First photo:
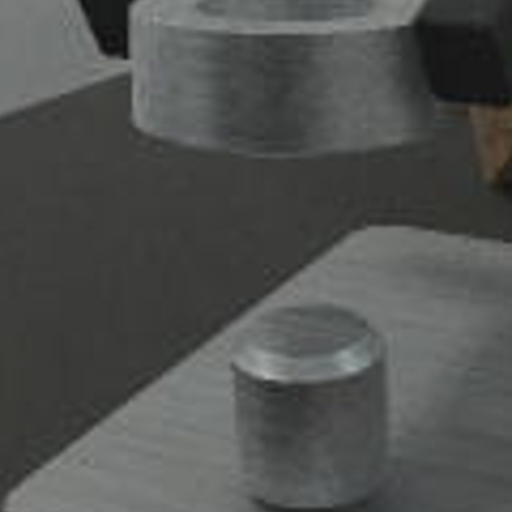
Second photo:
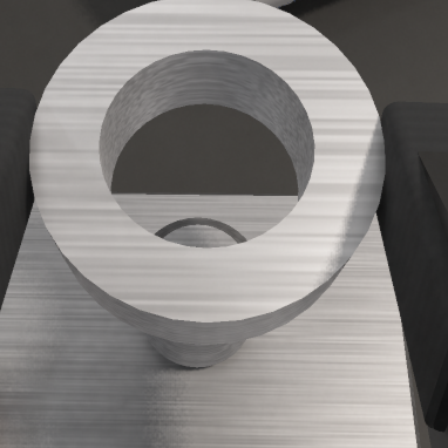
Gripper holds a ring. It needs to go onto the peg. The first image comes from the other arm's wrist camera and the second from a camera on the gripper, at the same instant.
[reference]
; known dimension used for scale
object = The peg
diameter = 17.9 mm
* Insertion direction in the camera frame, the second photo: [0.01, 0.49, 0.87]
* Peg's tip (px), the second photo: (198, 270)
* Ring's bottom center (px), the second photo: (204, 187)
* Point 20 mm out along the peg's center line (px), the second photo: (199, 210)
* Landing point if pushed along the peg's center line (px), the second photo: (201, 269)

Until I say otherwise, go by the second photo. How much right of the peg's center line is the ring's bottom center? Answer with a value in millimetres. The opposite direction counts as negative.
0
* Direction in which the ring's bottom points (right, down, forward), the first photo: [0.00, 0.96, 0.29]
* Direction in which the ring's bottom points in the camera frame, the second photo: [0.01, 0.40, 0.92]
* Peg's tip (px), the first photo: (306, 330)

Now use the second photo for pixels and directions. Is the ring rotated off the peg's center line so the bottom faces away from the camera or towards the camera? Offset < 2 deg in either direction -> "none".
Away

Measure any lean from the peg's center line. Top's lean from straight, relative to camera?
6° toward the camera.
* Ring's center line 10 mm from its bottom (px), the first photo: (288, 25)
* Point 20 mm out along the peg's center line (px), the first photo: (296, 166)
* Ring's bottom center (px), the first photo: (289, 117)
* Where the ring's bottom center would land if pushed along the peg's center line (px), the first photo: (302, 330)
